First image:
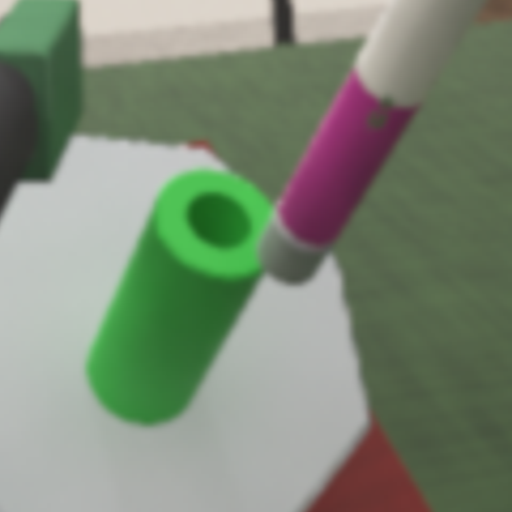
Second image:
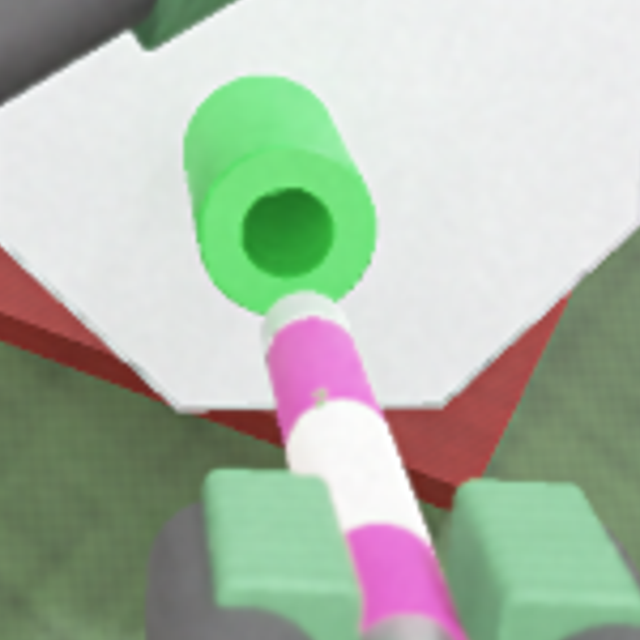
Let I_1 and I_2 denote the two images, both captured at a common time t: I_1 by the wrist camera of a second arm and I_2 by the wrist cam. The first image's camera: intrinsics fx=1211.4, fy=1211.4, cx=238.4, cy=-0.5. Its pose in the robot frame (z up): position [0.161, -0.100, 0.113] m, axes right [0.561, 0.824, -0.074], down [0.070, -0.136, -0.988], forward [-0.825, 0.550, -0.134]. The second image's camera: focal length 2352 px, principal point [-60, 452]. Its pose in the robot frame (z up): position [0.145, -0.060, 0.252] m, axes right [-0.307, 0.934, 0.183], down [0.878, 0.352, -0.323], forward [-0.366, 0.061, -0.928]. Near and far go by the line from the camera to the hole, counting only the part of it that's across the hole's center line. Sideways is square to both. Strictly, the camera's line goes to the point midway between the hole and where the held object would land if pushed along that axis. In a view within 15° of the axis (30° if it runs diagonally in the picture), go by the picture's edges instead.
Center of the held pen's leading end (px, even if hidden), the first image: [284, 261]
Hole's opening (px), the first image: [218, 219]
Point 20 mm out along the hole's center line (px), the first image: [272, 113]
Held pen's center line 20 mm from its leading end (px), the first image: [345, 158]
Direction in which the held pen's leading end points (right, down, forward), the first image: [-0.31, 0.71, 0.64]
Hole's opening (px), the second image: [287, 233]
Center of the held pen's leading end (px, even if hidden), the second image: [303, 331]
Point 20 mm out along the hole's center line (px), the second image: [306, 290]
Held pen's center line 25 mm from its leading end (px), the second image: [329, 416]
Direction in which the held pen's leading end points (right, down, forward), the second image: [0.06, -0.33, 0.94]
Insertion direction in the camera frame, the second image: [0.06, -0.33, 0.94]
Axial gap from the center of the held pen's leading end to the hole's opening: 0.2 mm
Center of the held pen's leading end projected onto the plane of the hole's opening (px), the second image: [303, 331]
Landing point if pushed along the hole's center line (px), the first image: [284, 262]
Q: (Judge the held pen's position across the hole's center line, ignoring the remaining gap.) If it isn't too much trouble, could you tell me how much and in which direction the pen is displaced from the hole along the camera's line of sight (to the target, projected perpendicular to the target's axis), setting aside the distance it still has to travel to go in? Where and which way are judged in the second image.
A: 9.3 mm away from the camera
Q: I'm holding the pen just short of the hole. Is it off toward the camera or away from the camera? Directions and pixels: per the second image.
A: It's off away from the camera.
